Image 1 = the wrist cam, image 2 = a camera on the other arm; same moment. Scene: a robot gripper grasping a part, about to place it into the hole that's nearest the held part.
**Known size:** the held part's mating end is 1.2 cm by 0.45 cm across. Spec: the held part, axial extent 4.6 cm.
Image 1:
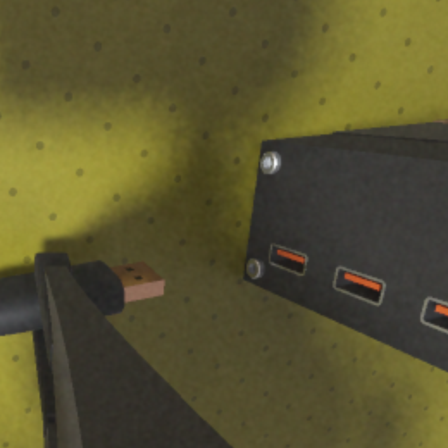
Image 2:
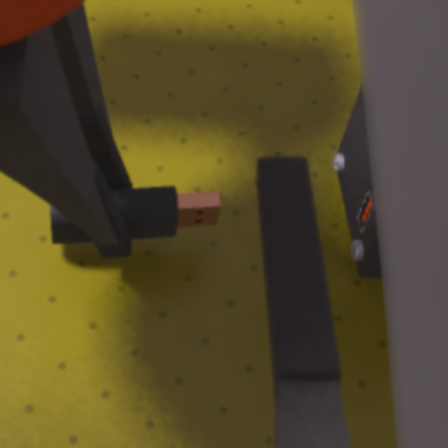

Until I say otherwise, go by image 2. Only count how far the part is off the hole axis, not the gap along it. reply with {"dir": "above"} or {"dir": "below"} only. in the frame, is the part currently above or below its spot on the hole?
{"dir": "above"}
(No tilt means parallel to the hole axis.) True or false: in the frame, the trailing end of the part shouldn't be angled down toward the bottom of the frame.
True
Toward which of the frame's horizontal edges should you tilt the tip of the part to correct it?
Toward the bottom edge
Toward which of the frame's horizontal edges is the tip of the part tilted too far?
Toward the top edge
